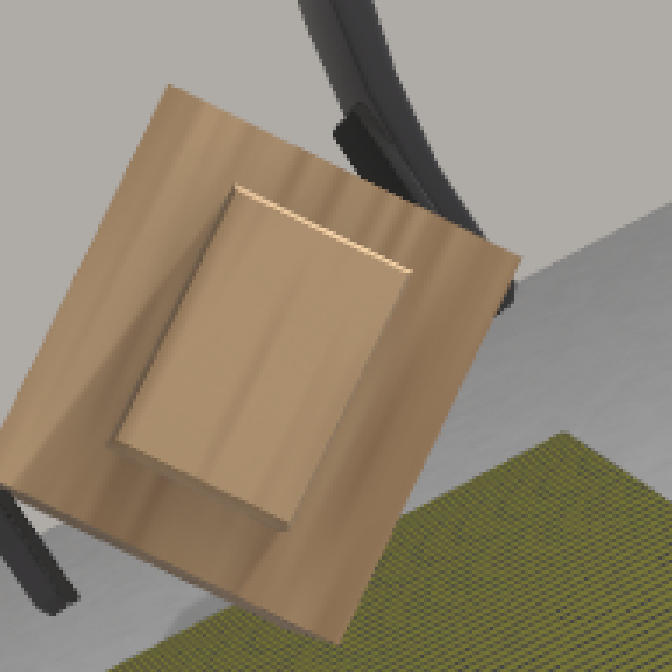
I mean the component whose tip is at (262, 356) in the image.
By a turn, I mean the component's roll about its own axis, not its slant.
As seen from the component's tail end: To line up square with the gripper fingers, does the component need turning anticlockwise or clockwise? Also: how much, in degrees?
30 deg anticlockwise
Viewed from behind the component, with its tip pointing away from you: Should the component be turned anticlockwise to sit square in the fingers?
Yes
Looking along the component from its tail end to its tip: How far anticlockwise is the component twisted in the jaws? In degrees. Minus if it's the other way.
-30
